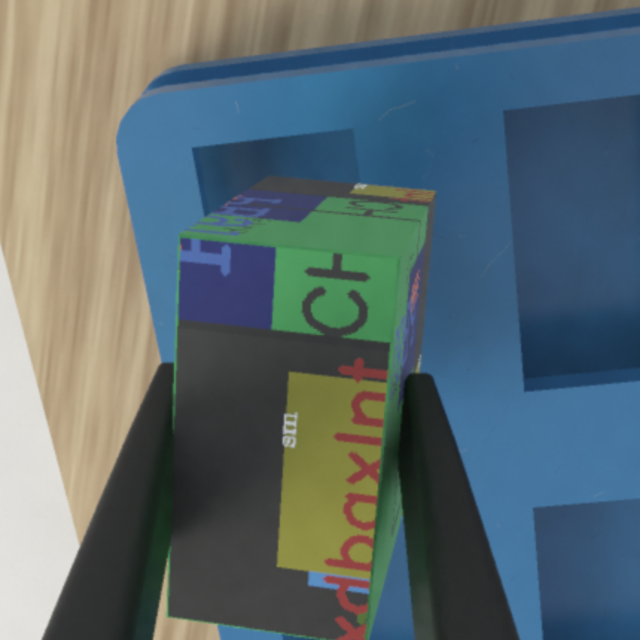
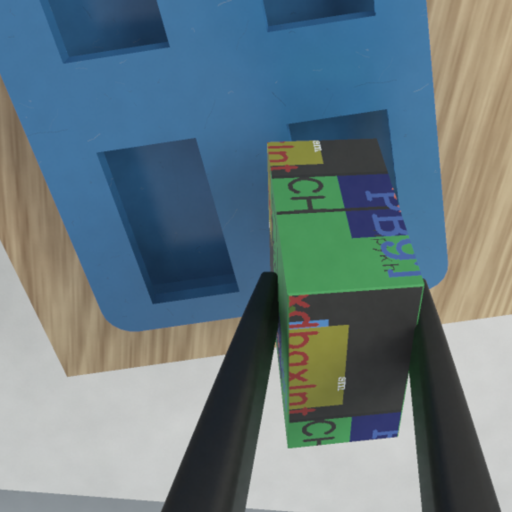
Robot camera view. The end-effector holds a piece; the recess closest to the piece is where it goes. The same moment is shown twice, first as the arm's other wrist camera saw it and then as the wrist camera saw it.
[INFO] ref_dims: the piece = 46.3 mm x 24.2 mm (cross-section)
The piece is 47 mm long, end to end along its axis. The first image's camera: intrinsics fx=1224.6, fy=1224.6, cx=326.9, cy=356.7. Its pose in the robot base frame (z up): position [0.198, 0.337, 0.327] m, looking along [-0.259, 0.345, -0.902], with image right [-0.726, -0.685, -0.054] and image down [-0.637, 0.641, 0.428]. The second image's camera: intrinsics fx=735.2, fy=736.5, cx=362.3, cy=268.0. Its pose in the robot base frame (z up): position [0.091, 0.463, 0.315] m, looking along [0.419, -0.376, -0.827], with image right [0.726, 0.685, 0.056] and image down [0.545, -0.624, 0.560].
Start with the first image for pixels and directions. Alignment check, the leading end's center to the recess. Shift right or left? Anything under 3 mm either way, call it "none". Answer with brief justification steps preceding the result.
Leading end at [340, 338], recess at [294, 281]
Gap along the axis ≈ 15.0 mm
Pushed straight in, it lands at [345, 299]
Its miss has a component of 52.8 px right
Scale that way ≈ 6.29 px/mm
Offset = 52.8 / 6.29 = 8.4 mm
Answer: Left

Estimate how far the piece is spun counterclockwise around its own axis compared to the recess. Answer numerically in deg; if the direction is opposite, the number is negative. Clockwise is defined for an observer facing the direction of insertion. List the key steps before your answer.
Across its leading end, its midline runs from [261, 329] to [421, 347]
Matched to the recess, that would run from [261, 343] to [421, 332]
So it's rolled about 11° clockwise
Answer: -11

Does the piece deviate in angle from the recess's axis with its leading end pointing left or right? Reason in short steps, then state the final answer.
Leading end at [340, 338]
30 mm back along its center line: [303, 401]
If it were straight, that would be at [330, 436]
The difference has a component of 31.9 px left
At about 7.95 px/mm, that's 31.9 / 7.95 = 4.0 mm
Its back end leans asin(4.0 / 30) = 8° that way, so its leading end points right
Answer: Right

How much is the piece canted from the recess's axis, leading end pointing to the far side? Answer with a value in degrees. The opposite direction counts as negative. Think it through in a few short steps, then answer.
If it were straight, the piece would be seen about 25° from end-on
It's seen about 18° from end-on
Its back end leans 25 - 18 = 7° to the near side, so its leading end points to the far side
Answer: 7

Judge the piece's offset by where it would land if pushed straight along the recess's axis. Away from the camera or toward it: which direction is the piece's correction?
Toward the camera.

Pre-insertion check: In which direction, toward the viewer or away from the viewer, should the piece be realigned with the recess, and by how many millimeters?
Toward the viewer, 1.6 mm
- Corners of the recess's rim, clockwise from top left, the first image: [191, 147], [353, 128], [388, 404], [241, 418]
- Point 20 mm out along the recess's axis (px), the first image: [283, 333]
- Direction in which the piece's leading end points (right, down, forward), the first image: [0.16, -0.28, 0.95]
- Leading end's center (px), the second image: [319, 221]
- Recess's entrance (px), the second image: [350, 200]
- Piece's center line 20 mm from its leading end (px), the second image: [330, 278]
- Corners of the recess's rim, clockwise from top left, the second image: [286, 124], [387, 109], [406, 267], [318, 280]
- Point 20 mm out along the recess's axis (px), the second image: [354, 241]
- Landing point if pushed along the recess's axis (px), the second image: [319, 192]
